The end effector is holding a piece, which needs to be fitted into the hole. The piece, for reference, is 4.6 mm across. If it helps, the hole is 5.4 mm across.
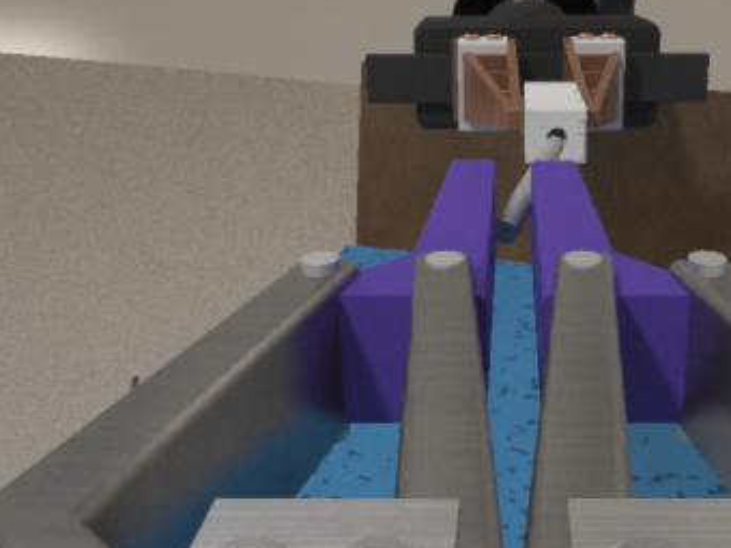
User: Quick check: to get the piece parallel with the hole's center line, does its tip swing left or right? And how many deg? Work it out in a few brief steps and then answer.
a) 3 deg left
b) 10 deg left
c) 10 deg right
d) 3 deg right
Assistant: Tip at (554, 145)
50 mm back along its center line: (518, 209)
If it were straight, that would be at (567, 209)
The difference has a component of 49.3 px left
At about 5.43 px/mm, that's 49.3 / 5.43 = 9.1 mm
Its back end leans asin(9.1 / 50) = 10° that way, so its tip points right
=> b
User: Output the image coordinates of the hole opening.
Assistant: (556, 137)
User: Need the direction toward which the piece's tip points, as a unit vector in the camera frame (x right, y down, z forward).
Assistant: [0.18, -0.25, 0.95]
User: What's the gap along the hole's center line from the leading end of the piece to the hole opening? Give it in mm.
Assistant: Unclear when looking along the axis: roughly 2 to 24 mm. A side view would settle it.
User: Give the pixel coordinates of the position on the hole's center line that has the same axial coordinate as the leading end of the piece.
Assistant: (559, 148)
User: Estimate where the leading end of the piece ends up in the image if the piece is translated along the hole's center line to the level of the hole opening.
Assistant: (552, 134)
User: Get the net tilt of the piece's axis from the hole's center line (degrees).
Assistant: 10 deg
